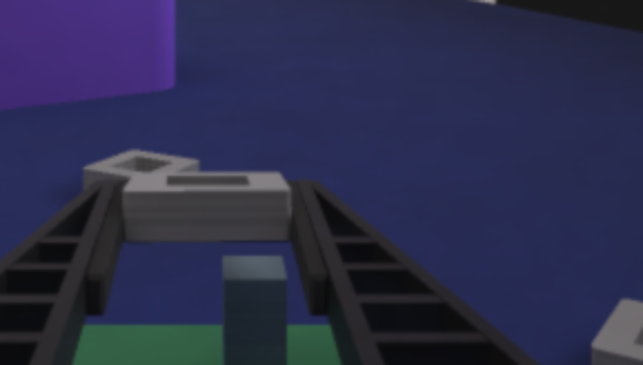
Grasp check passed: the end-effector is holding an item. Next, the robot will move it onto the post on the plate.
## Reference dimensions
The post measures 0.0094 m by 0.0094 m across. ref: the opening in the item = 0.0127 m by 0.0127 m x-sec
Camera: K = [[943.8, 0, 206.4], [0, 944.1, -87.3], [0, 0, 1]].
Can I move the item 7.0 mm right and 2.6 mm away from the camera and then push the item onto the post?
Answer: Not yet. Tilt the item's top 9° toward the camera, pivoting on its lower end. Then make that move, and push it straight on.

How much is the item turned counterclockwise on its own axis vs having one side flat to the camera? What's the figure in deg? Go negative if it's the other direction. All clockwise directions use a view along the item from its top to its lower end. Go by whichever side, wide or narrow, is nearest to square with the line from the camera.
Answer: 0
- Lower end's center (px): (207, 228)
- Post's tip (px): (253, 266)
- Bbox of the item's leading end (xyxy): [121, 216, 292, 243]
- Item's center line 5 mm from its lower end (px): (206, 194)
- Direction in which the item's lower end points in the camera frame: [0.01, 0.99, -0.16]
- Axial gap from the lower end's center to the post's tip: 6.6 mm
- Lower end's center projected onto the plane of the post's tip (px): (207, 273)
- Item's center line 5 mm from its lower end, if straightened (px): (207, 195)
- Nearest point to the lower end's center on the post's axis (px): (253, 223)
